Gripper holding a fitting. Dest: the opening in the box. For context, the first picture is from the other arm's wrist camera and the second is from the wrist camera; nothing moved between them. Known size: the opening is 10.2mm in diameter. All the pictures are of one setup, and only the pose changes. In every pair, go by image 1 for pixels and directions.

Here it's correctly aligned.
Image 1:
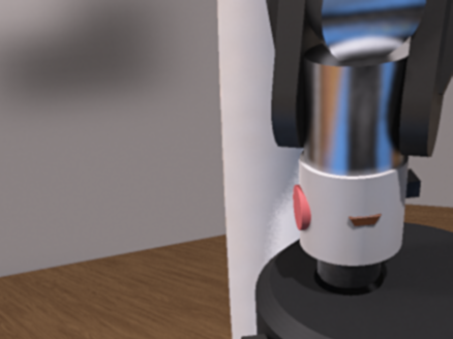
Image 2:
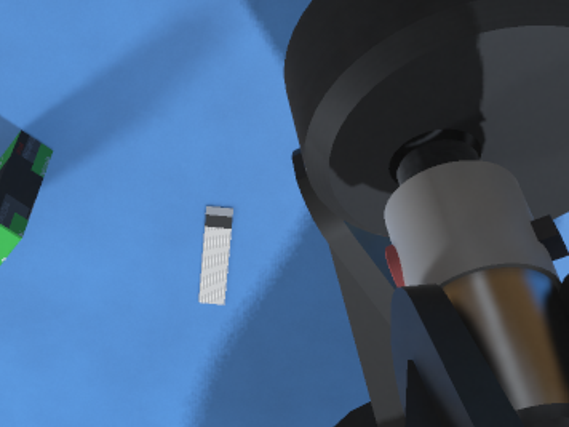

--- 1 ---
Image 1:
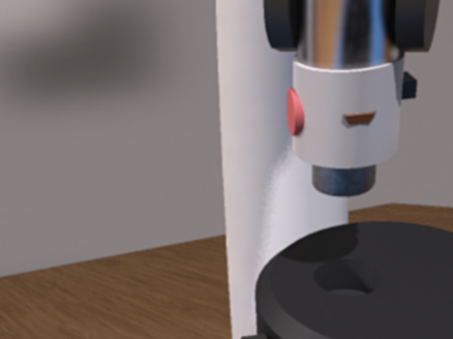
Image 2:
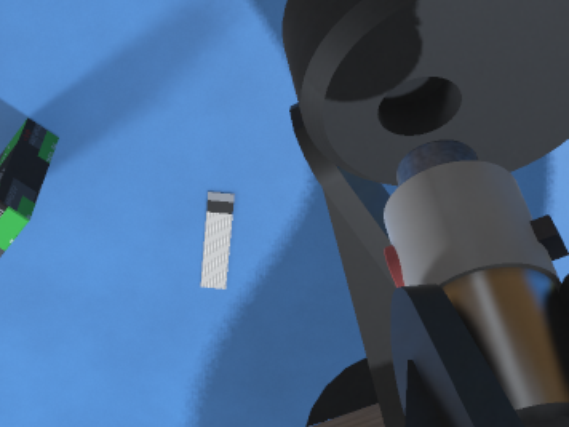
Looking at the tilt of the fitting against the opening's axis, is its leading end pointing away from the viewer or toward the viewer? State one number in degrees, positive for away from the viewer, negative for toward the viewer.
0
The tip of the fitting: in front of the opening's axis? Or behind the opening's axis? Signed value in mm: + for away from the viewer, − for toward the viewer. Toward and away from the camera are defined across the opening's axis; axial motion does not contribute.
4.5
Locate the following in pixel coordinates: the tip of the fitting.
[343, 183]

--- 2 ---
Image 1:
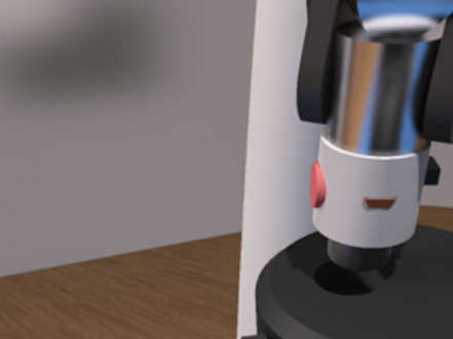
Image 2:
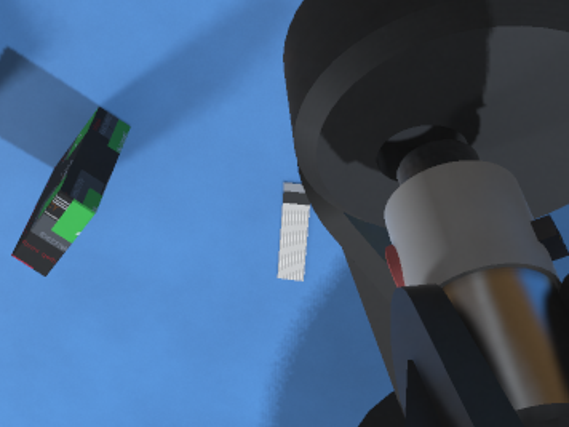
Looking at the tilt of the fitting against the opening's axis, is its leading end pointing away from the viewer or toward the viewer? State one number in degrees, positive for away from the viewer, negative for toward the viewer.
0
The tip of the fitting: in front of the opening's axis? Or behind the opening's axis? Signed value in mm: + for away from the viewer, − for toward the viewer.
1.3
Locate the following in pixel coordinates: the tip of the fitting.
[357, 255]

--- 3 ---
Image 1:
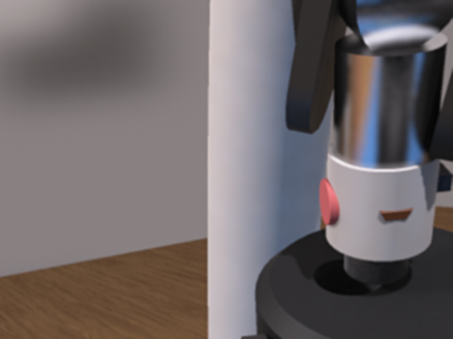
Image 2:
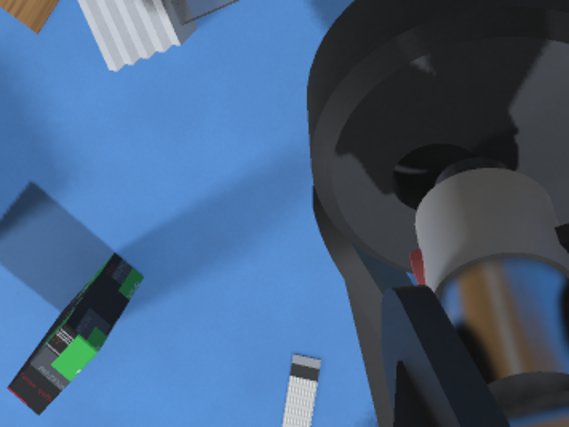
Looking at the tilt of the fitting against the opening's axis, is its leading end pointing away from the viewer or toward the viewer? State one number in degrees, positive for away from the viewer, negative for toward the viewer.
0
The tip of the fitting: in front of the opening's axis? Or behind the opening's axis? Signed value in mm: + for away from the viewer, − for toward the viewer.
-0.3
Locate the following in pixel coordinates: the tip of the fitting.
[375, 268]

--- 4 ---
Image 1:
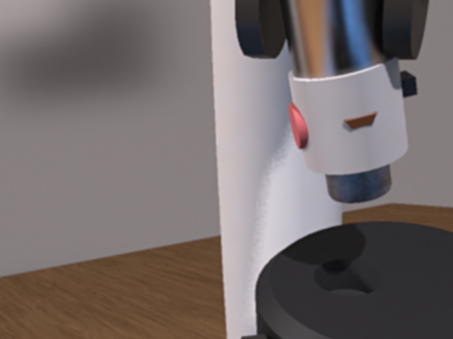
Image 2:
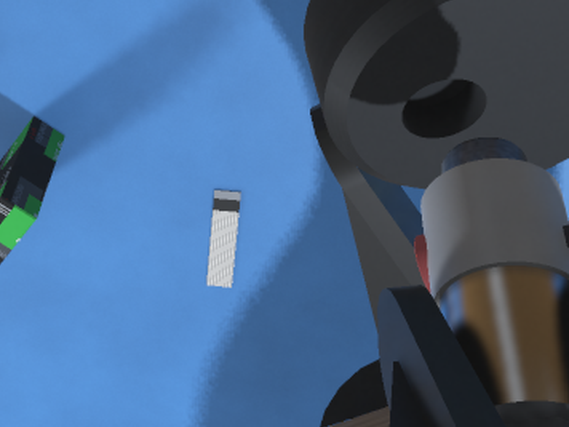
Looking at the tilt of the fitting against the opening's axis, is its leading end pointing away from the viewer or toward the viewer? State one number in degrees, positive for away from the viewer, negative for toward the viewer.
-2
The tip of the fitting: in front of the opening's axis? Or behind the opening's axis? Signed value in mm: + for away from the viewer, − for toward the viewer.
3.8
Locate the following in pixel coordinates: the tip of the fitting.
[359, 190]

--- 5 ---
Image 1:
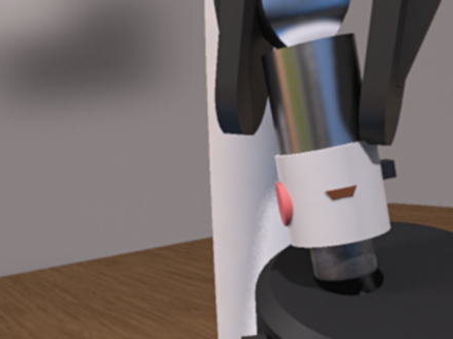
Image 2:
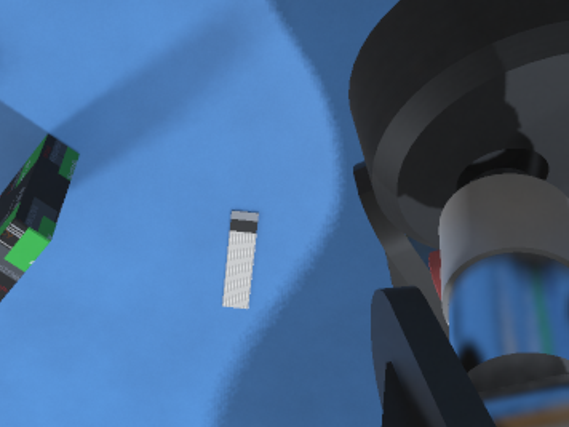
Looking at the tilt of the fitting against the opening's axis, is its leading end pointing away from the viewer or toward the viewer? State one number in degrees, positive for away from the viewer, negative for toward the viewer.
-19
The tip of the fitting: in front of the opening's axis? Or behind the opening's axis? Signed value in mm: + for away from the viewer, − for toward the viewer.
-1.5
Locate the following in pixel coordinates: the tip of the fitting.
[345, 272]
